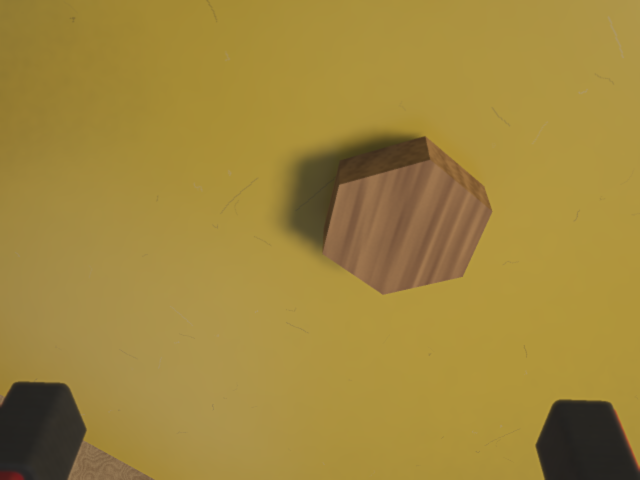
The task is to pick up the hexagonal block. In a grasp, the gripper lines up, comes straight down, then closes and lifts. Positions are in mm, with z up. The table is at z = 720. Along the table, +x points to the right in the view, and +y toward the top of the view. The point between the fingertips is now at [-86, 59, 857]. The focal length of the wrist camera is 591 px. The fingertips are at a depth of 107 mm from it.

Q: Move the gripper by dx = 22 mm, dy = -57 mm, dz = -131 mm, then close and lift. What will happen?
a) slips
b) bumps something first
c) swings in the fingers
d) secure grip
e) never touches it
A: d

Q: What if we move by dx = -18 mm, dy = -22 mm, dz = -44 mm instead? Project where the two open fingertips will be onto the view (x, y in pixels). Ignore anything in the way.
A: [92, 313] and [410, 322]

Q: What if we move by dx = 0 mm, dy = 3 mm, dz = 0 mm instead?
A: [74, 395] and [547, 411]

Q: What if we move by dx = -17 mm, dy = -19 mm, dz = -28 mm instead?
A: [69, 356] and [419, 367]

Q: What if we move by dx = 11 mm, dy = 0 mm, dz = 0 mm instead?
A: [137, 409] and [603, 425]

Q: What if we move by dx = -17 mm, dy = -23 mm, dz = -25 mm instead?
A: [70, 374] and [418, 385]
